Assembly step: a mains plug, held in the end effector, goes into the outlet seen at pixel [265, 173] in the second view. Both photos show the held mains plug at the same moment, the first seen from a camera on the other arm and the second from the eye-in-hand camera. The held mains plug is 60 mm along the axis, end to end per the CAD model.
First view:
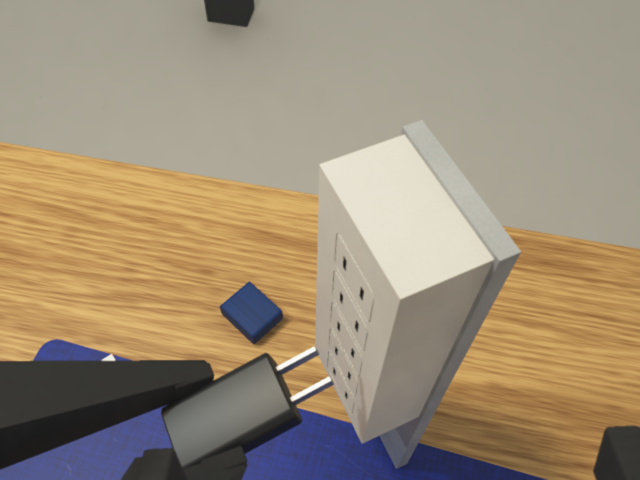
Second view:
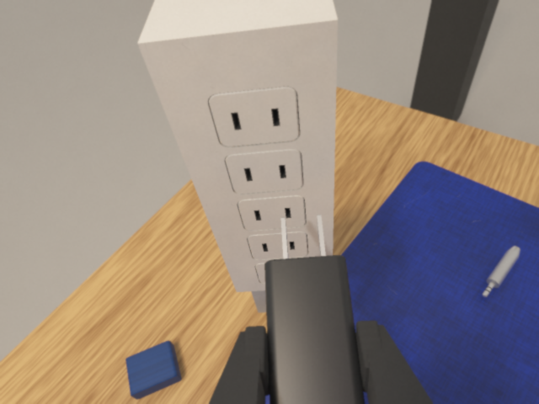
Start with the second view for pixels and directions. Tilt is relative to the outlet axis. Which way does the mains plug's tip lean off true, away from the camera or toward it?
Toward
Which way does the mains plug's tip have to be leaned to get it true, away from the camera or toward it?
Away
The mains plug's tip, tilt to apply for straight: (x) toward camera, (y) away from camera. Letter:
y
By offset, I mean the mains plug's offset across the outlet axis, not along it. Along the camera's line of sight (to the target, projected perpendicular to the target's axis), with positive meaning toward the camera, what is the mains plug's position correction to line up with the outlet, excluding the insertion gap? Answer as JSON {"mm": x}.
{"mm": 8.8}
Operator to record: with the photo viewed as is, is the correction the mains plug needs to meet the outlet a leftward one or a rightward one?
Leftward
